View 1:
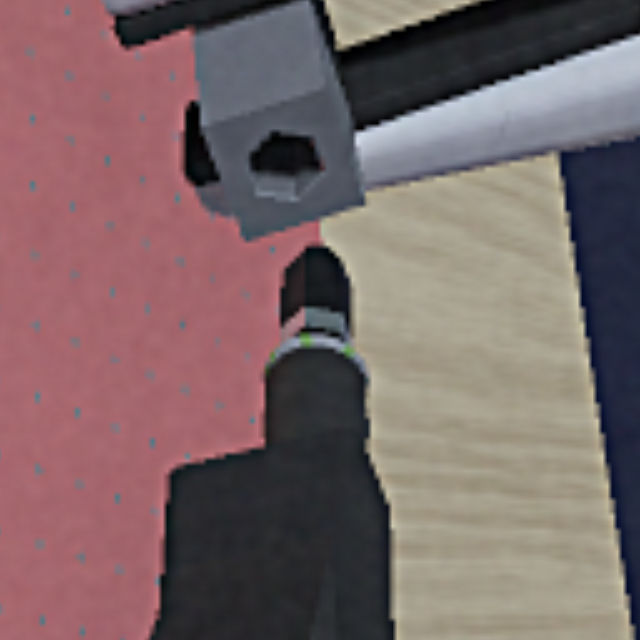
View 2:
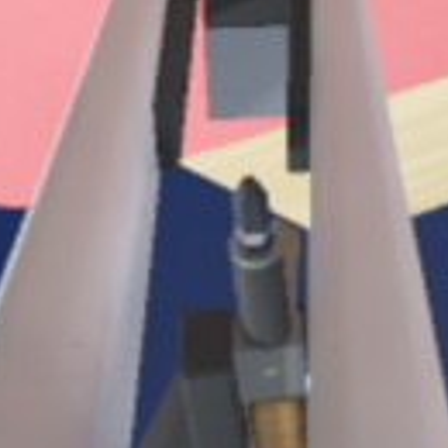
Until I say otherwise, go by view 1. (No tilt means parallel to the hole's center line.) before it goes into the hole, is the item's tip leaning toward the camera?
yes

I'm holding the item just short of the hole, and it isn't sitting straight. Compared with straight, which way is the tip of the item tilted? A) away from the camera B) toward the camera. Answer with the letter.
B

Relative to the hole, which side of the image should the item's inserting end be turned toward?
Left

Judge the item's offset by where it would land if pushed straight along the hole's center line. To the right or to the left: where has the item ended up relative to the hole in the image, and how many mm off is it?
To the right, 1.1 mm
